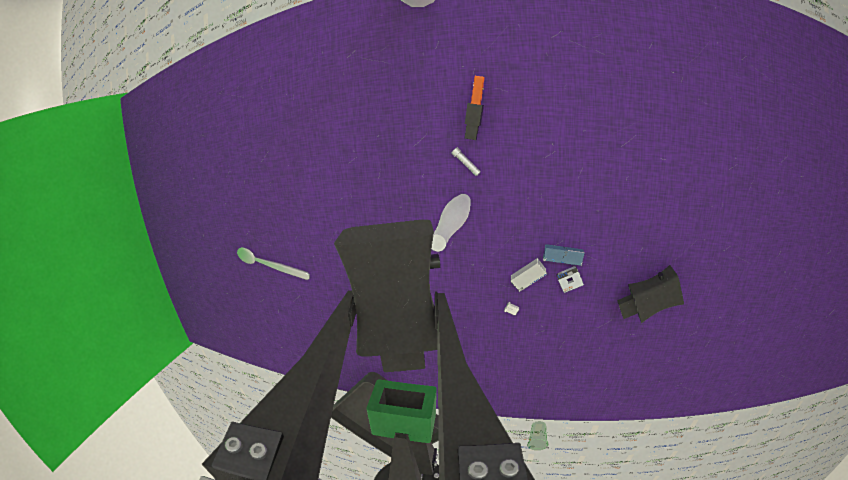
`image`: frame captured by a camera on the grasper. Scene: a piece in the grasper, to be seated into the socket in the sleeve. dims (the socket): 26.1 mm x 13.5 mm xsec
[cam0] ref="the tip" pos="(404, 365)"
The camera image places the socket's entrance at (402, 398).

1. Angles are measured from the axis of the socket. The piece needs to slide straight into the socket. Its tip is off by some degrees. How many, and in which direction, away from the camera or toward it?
8 degrees, toward the camera.

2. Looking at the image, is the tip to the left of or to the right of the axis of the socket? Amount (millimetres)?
Right, 2.6 mm

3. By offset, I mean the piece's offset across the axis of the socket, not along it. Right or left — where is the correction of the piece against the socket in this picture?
Left

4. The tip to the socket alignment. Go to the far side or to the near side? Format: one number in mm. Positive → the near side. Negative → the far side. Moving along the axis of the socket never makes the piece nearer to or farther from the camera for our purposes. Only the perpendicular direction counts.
0.4

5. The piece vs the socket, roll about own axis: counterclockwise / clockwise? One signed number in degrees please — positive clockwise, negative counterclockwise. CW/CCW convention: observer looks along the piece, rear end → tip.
-12

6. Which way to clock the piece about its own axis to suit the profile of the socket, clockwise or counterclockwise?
Clockwise
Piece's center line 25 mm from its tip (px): (398, 327)
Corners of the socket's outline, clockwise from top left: (384, 387), (425, 392), (421, 409), (378, 403)
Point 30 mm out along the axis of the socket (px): (399, 364)
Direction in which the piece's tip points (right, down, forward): [0.10, 0.95, 0.28]
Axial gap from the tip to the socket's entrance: 28.6 mm
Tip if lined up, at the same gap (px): (399, 366)
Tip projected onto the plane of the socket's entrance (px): (406, 397)
